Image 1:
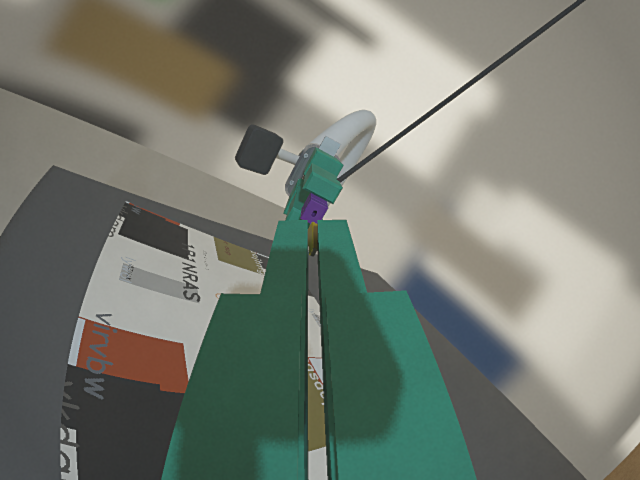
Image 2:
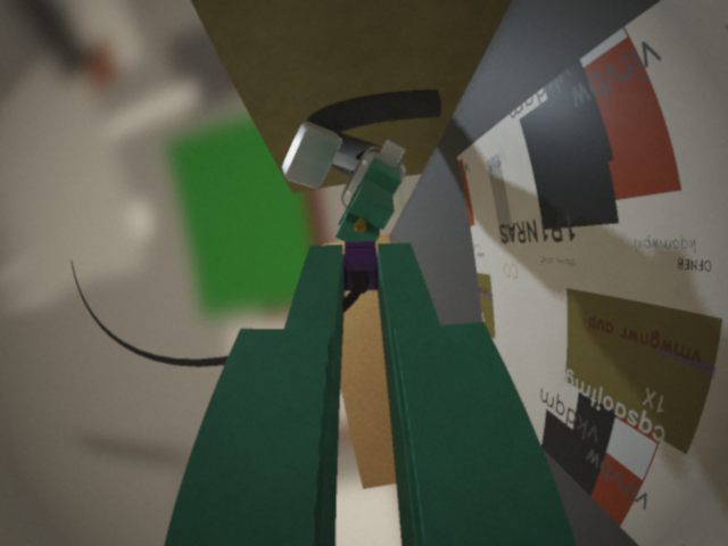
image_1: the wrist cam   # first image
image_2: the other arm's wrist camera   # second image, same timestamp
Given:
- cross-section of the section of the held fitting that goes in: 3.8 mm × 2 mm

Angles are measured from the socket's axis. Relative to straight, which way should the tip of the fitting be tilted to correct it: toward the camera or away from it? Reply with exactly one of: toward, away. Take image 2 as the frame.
away
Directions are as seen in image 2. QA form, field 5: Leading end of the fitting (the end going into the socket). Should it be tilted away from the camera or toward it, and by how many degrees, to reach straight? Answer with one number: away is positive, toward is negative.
4.8°
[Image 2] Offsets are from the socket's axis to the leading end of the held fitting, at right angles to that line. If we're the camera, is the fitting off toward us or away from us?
toward us
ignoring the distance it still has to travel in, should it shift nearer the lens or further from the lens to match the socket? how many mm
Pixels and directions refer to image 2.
further from the lens, 2 mm
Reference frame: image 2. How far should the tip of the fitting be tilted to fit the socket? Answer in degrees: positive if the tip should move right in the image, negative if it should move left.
+7.2°
